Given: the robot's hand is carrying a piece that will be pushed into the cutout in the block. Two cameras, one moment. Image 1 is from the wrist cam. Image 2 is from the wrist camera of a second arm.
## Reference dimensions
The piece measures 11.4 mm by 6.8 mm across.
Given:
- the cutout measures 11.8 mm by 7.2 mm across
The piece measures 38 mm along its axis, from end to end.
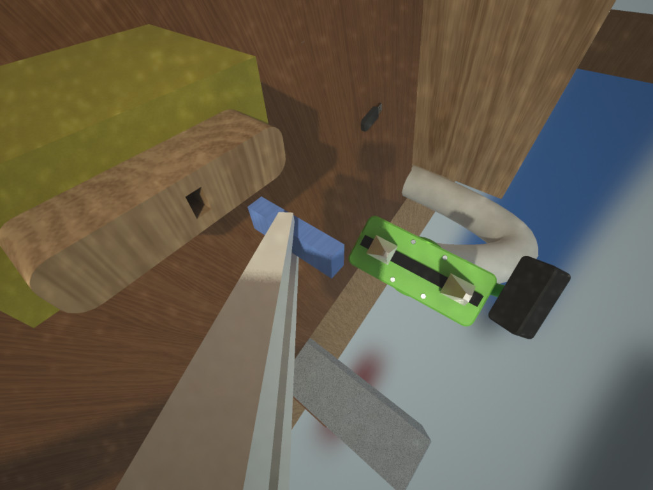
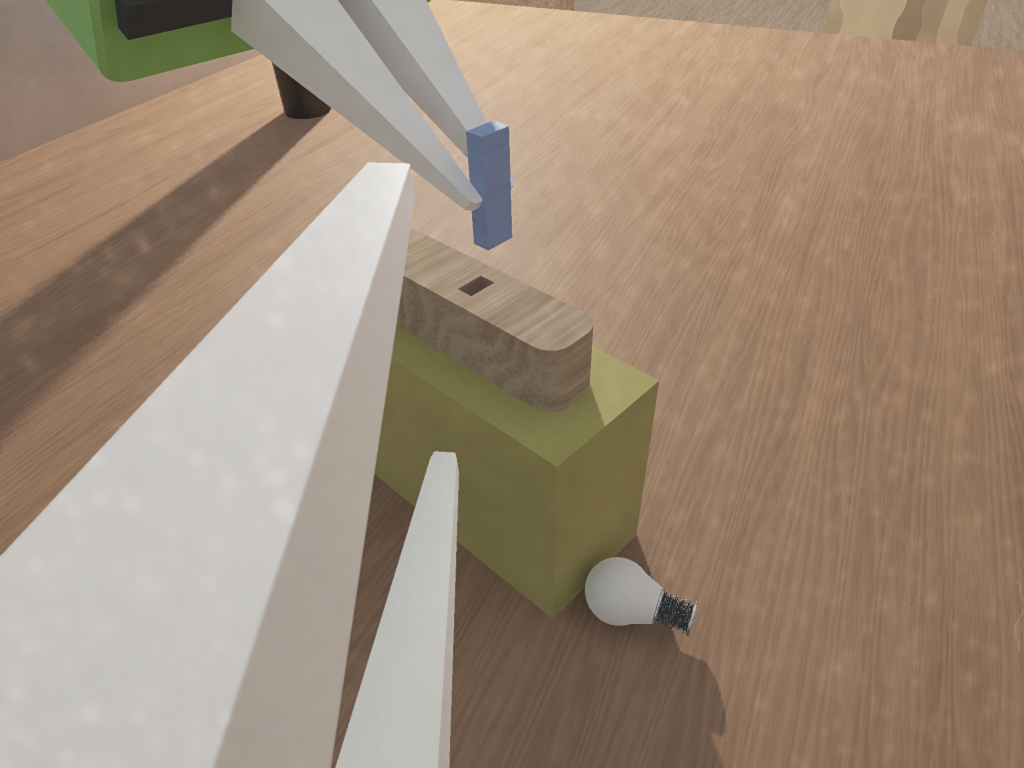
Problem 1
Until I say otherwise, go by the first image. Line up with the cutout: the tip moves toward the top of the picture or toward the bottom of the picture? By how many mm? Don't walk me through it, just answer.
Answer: 9.0 mm down

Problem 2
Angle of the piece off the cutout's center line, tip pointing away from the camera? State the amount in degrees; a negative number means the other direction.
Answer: 0

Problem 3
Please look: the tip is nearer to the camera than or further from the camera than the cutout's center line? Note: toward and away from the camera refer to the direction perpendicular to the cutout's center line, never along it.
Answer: Further

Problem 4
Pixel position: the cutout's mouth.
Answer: (199, 203)

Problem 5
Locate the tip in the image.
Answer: (257, 212)

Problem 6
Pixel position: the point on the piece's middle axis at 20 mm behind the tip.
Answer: (297, 237)

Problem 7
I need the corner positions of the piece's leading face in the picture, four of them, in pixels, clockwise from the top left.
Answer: (247, 206), (261, 196), (267, 218), (254, 228)

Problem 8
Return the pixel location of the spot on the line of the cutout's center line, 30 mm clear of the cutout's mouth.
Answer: (251, 238)

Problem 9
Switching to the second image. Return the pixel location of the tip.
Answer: (493, 240)

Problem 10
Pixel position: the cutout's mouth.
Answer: (476, 285)

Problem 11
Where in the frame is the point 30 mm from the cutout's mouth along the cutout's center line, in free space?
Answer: (470, 209)

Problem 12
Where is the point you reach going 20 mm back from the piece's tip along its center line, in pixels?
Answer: (490, 184)

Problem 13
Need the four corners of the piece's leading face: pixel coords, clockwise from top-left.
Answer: (473, 243), (497, 231), (512, 237), (488, 250)

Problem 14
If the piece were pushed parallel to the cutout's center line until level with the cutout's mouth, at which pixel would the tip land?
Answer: (495, 296)

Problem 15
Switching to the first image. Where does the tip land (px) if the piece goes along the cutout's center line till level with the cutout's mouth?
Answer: (220, 189)

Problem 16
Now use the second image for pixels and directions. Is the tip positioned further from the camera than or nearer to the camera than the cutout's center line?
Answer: Nearer

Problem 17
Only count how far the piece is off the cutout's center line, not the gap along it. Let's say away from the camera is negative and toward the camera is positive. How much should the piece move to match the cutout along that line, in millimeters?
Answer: -7.7 mm
